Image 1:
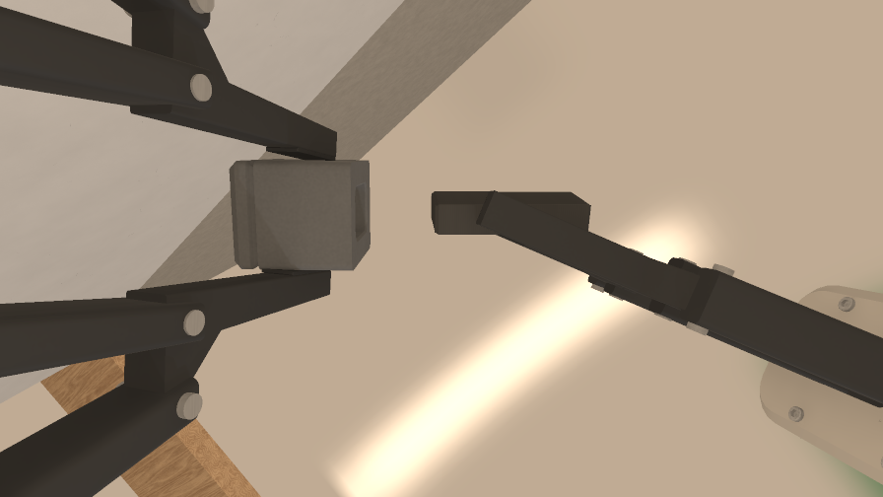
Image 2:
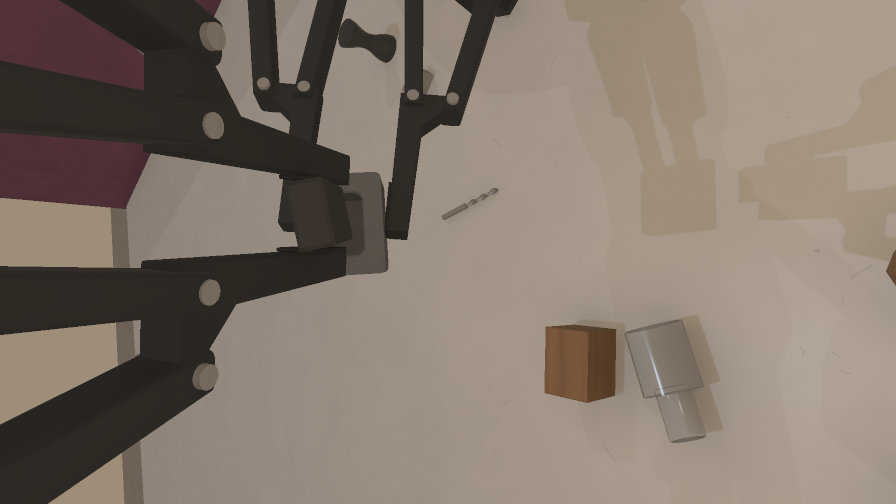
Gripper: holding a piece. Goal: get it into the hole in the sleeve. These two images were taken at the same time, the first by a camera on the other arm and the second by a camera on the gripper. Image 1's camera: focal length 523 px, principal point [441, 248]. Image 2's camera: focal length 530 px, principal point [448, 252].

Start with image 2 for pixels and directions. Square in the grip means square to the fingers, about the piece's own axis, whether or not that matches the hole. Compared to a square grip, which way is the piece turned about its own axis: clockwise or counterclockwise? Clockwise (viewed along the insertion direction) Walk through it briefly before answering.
Across its tip, its midline runs from [328, 191] to [339, 239]
Square in the fingers, that would run from [335, 190] to [333, 240]
So it's rolled about 14° counterclockwise
So: Counterclockwise

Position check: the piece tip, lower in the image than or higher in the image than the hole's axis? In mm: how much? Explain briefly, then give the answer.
Tip at [334, 215], hole at [342, 224]
Gap along the axis ≈ 19.5 mm
Pushed straight in, it lands at [342, 221]
Its miss has a component of 3.0 px up in the image
Scale that way ≈ 3.0 px/mm
Offset = 3.0 / 3.0 = 1.0 mm
So: 1.0 mm higher

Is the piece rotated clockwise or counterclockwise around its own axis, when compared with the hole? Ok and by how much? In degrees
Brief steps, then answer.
Across its tip, its midline runs from [328, 191] to [339, 239]
Matched to the hole, that would run from [332, 190] to [335, 240]
So it's rolled about 8° counterclockwise
So: 8° counterclockwise

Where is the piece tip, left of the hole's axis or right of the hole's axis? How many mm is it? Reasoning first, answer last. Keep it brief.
Tip at [334, 215], hole at [342, 224]
Gap along the axis ≈ 19.5 mm
Pushed straight in, it lands at [342, 221]
Its miss has a component of 0.4 px left
Scale that way ≈ 3.04 px/mm
Offset = 0.4 / 3.04 = 0.1 mm
So: 0.1 mm left

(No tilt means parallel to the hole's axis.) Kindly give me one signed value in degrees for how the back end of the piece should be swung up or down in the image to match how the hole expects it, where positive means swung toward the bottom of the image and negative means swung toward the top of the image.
-5°

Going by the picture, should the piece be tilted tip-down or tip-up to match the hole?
tip-down
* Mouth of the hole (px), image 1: [361, 210]
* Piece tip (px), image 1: [433, 212]
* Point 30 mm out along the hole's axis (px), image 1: [471, 212]
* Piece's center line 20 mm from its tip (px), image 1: [505, 212]
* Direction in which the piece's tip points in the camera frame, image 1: [-1.00, 0.01, -0.09]
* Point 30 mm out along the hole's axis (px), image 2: [329, 215]
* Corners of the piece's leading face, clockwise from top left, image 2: [316, 193], [341, 188], [351, 237], [327, 242]
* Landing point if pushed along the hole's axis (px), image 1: [361, 211]

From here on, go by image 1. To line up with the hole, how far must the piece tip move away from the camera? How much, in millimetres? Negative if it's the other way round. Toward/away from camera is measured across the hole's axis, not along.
1.0

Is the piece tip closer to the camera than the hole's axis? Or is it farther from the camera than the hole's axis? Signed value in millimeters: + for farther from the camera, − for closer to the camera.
-1.0

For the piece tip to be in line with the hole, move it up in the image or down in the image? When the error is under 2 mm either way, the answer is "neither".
neither
